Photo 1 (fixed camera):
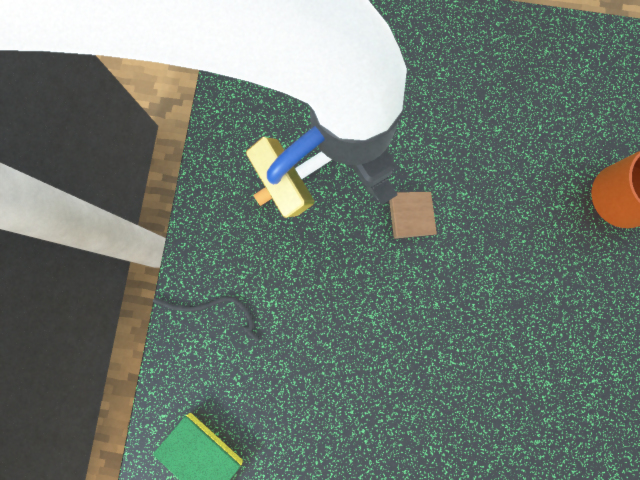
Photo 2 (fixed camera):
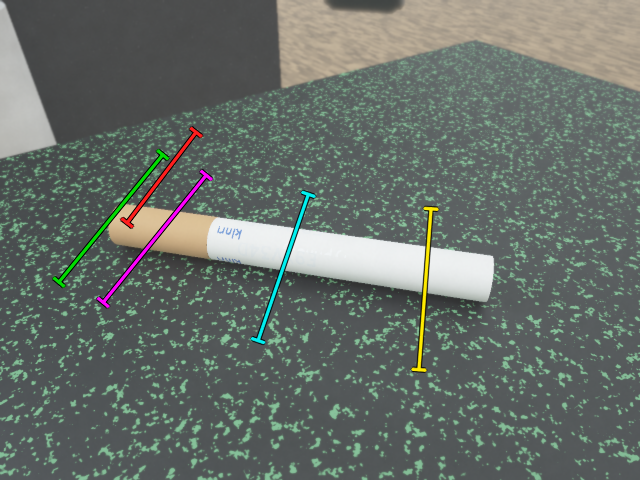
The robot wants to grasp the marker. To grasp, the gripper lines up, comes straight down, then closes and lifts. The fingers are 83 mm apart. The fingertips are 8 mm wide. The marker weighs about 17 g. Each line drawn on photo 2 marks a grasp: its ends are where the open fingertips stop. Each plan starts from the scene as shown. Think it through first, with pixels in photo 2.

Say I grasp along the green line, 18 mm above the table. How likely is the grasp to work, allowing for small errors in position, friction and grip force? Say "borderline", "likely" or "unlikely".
Open fingertips: (58, 282) and (162, 154)
Way in: clear.
Between the pads: nothing. They close 2 mm short of it.
Answer: unlikely

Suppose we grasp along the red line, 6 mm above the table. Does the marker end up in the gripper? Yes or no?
Open fingertips: (127, 222) and (196, 132)
Way in: a finger hits the marker at (118, 207).
Answer: No
